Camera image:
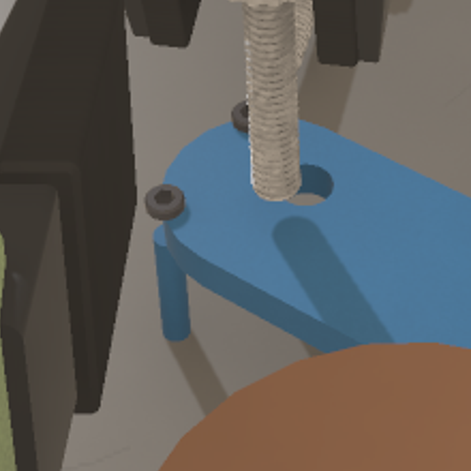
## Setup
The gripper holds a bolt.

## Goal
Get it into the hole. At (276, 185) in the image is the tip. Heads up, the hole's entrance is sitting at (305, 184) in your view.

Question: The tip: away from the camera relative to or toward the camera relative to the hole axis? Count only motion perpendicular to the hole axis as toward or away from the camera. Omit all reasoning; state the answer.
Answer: Toward

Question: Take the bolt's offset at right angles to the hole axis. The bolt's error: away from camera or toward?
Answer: Toward the camera.

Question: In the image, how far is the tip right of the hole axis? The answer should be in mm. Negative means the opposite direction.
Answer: -5

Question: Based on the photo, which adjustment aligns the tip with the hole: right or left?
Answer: Right

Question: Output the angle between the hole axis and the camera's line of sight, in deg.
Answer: 43 degrees

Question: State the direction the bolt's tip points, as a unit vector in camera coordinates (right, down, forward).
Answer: [0.00, 0.77, 0.64]

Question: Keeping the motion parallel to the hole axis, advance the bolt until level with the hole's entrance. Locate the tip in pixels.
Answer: (277, 205)
